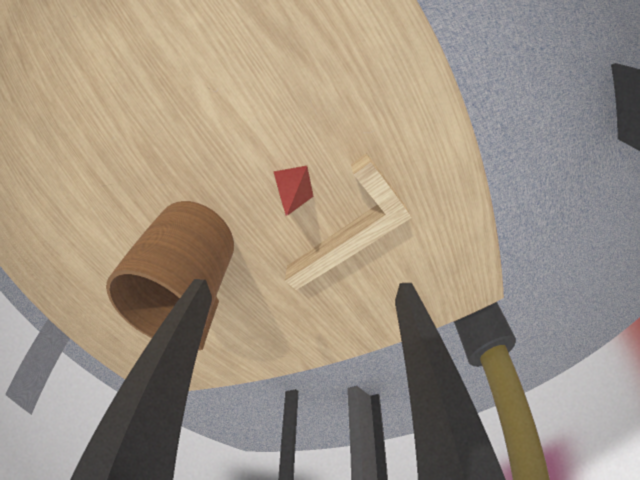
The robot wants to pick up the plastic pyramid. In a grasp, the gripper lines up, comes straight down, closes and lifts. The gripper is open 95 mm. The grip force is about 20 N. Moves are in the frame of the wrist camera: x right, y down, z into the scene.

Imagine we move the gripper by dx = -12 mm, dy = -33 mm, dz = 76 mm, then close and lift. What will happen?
The fingers miss it, and close on air.
